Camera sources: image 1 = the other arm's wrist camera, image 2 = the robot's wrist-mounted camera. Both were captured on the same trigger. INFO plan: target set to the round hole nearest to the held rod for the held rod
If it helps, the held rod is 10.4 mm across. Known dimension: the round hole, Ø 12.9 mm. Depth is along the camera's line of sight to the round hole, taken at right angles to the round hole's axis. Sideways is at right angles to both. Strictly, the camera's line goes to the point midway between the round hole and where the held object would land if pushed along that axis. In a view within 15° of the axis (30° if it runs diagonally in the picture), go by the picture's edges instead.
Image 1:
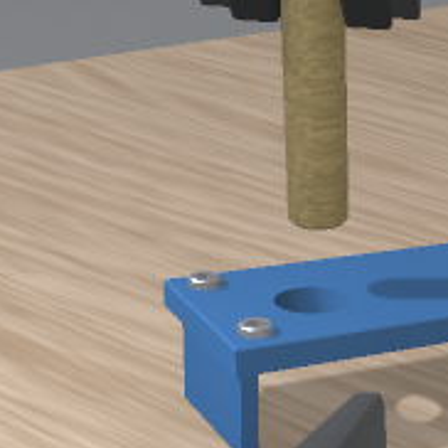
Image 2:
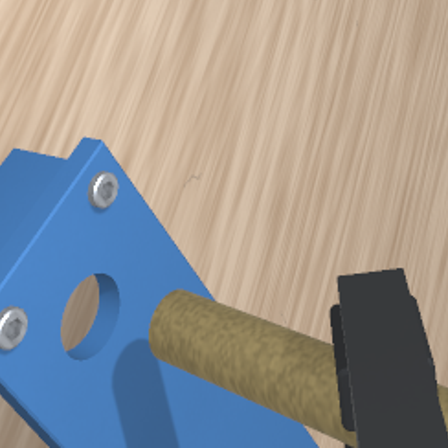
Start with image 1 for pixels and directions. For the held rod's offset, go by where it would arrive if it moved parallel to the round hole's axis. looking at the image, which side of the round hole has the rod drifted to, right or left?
right
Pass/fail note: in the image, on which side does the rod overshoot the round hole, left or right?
Right
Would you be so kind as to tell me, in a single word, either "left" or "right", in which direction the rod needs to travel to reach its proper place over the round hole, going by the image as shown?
left
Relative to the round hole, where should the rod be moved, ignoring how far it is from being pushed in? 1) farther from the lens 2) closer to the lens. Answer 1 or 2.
2
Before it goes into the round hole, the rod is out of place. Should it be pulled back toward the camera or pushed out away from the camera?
Pulled back
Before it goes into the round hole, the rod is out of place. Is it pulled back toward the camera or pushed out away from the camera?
Pushed out
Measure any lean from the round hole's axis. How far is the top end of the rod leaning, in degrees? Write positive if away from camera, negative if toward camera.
-5°
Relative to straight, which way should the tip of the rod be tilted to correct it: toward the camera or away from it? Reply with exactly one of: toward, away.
toward
